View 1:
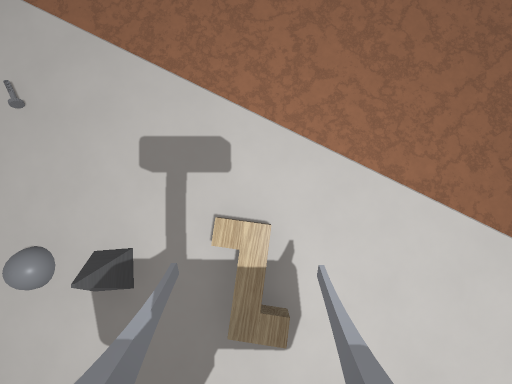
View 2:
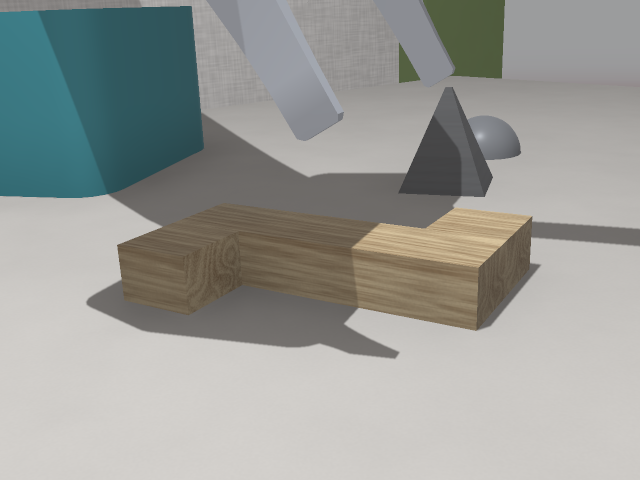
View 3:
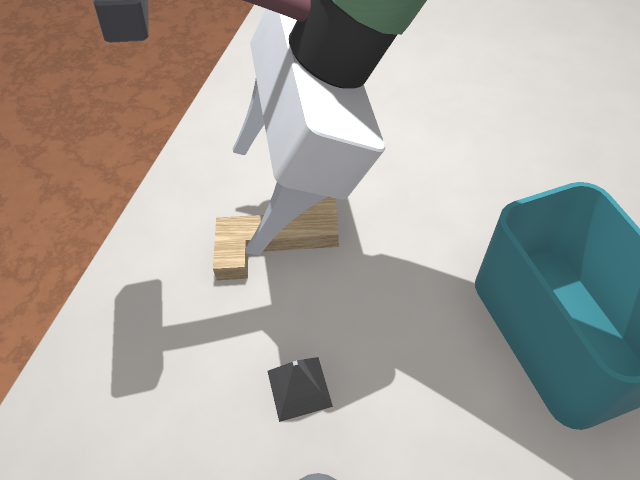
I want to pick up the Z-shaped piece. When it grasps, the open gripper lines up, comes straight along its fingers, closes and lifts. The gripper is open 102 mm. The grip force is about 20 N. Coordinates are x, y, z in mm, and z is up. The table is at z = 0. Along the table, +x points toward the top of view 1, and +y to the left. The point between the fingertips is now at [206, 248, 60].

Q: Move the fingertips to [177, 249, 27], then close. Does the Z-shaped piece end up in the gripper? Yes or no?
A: No

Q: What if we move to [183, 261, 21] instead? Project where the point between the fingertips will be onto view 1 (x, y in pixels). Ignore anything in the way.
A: [236, 283]

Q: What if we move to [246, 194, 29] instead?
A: [310, 213]

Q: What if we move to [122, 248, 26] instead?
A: [249, 360]

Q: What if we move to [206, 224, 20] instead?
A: [277, 257]

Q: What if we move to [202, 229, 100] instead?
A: [278, 297]

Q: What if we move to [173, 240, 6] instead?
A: [259, 288]

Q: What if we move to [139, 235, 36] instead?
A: [265, 346]
